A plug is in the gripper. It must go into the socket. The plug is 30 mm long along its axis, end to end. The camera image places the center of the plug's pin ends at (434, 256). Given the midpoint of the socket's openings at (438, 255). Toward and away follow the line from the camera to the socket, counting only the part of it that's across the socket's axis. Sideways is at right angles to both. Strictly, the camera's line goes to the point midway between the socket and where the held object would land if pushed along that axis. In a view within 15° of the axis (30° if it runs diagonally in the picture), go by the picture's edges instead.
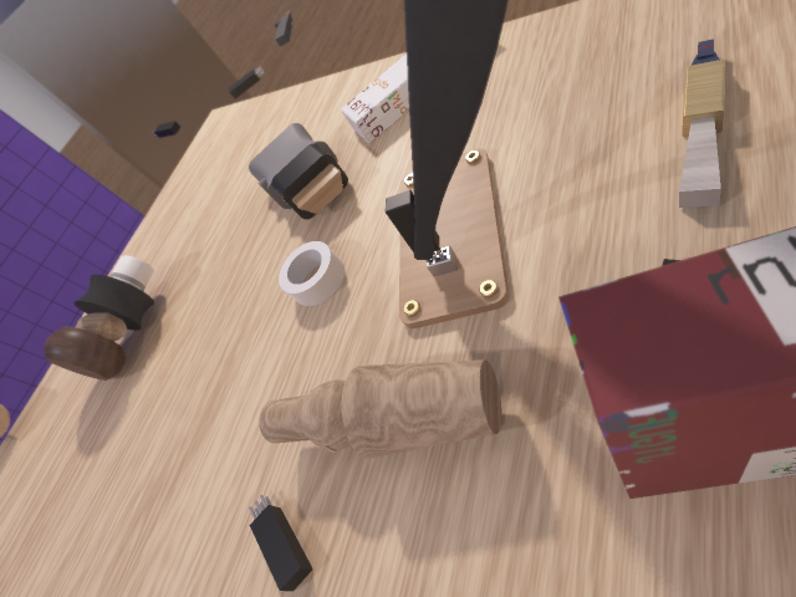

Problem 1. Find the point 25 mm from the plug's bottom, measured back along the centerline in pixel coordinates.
(403, 210)
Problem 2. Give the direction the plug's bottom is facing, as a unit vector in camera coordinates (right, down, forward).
[0.44, 0.51, 0.74]
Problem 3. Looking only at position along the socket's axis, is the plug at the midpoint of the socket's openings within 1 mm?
Yes
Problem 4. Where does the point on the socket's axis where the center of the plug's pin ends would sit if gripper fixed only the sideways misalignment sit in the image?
(437, 255)
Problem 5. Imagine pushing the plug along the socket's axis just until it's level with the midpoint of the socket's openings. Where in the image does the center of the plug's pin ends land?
(434, 257)
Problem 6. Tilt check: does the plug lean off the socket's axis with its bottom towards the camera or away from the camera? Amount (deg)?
Towards, 1°
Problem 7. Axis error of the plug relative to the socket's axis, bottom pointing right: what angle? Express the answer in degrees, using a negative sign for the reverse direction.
-1
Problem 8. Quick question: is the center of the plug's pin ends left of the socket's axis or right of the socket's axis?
Left
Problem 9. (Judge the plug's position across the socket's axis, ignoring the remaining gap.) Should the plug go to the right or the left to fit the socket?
It should go to the right.
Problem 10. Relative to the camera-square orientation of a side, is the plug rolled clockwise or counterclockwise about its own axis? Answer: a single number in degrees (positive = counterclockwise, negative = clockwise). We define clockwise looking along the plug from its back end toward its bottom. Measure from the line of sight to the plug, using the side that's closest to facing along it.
-24
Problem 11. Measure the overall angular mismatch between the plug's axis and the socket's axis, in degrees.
1°
